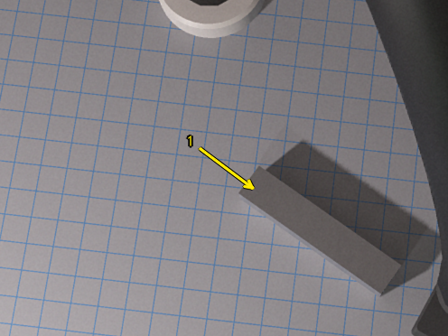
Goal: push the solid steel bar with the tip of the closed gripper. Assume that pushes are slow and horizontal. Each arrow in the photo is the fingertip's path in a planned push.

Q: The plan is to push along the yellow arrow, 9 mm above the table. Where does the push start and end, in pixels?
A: From [200, 148] to [252, 187]

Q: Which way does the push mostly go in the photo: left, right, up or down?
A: right

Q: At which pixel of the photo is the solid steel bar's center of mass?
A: [319, 231]

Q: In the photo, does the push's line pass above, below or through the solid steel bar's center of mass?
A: Through it

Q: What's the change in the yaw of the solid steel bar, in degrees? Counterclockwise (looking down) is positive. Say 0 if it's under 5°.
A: 0
